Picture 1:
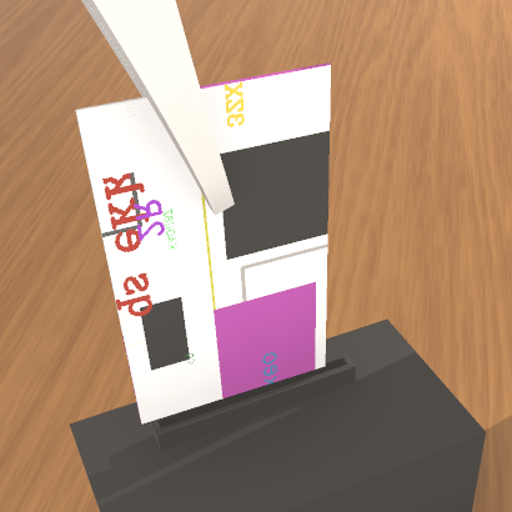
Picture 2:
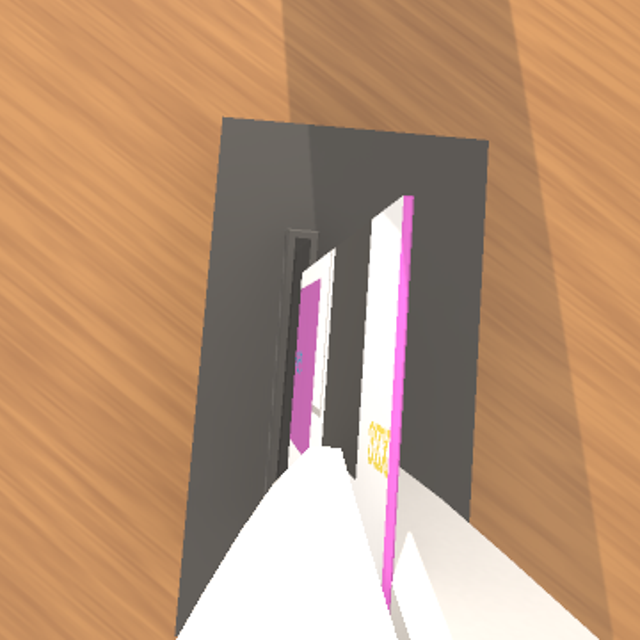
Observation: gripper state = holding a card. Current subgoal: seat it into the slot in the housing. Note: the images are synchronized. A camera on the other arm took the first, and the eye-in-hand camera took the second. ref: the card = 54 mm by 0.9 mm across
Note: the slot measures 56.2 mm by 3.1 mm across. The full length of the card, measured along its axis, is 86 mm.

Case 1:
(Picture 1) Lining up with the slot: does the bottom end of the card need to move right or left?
right
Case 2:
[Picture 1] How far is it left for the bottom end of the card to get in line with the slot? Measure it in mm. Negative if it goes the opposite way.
-5.3
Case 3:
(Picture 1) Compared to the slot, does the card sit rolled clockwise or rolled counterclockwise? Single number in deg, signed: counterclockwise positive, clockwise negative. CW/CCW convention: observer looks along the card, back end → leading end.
0
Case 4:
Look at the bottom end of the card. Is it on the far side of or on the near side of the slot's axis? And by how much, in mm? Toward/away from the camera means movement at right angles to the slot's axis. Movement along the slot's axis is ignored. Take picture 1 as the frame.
2.3 mm to the near side
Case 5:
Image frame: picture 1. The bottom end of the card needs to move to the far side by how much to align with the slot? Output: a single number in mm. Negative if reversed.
2.3
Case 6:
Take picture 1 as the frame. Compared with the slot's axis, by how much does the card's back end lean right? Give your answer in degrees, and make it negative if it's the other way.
2
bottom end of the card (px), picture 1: (236, 393)
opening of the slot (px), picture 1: (255, 391)
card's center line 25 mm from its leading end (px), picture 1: (230, 322)
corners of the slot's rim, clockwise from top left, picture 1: (157, 420), (342, 357), (347, 364), (161, 428)
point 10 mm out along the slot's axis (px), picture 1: (252, 365)
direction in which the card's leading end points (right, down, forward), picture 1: [0.00, 0.72, 0.69]
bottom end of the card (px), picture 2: (293, 416)
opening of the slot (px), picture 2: (292, 383)
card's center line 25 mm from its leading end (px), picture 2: (308, 431)
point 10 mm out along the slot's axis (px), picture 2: (296, 388)
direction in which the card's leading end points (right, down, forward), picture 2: [-0.02, 0.15, 0.99]
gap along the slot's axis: 2.3 mm
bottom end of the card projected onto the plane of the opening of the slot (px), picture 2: (292, 414)
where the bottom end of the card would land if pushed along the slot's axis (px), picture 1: (237, 399)
